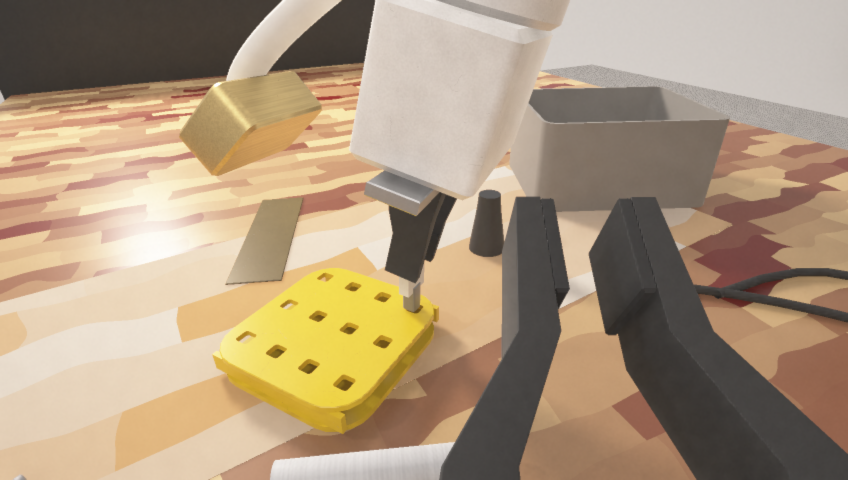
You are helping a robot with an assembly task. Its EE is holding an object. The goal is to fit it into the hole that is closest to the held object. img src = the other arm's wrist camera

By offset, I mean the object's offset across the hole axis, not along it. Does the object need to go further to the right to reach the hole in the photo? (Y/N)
Y

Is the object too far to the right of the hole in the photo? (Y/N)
N
